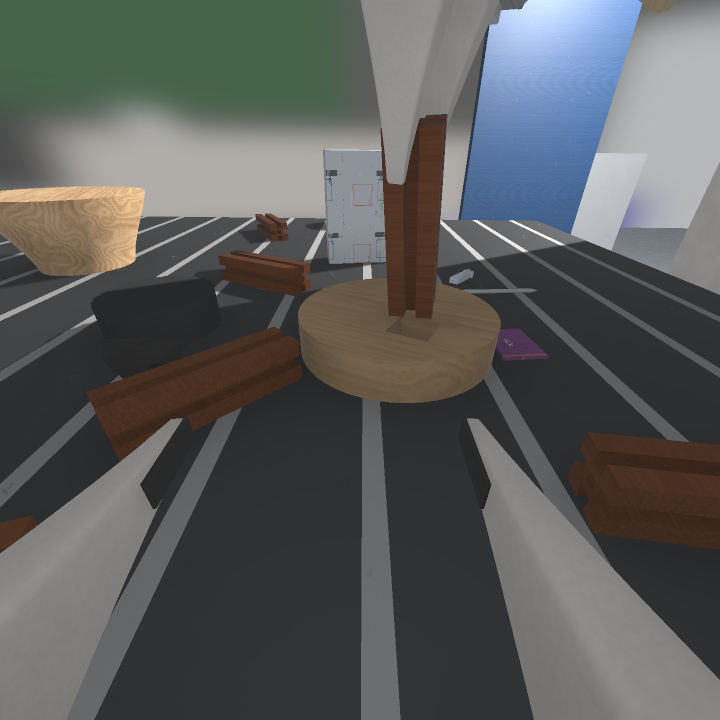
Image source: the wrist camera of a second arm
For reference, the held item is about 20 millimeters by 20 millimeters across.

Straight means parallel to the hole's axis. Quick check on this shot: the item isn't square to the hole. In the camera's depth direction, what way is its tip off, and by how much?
Away from the camera, 12°
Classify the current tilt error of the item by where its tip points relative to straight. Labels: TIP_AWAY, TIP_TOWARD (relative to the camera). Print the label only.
TIP_AWAY
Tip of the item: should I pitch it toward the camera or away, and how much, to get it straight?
Toward, 12°
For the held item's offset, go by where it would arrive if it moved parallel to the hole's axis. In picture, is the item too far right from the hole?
No
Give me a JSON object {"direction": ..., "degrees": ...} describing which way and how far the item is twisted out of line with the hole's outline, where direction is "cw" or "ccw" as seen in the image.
{"direction": "ccw", "degrees": 14}
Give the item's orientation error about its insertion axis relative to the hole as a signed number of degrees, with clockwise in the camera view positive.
-14°
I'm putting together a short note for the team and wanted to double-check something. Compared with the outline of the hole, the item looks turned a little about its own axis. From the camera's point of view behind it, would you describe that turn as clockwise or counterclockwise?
Counterclockwise
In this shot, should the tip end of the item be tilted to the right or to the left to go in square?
It should be tilted to the left.
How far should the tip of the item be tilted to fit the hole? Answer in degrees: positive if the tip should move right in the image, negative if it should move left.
-4°
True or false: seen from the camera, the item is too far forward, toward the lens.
False
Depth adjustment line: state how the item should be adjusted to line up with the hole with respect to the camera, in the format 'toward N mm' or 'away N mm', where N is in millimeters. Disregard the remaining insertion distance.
toward 9 mm
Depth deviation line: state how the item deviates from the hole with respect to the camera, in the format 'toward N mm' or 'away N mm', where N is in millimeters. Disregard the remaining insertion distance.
away 9 mm
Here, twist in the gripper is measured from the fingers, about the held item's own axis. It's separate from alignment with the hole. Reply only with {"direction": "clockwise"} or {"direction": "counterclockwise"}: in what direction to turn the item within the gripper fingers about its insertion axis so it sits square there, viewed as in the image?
{"direction": "clockwise"}
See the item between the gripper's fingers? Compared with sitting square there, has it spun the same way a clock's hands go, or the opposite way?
It has spun the opposite way to a clock's hands, by 14°.
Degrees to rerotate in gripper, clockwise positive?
+14°
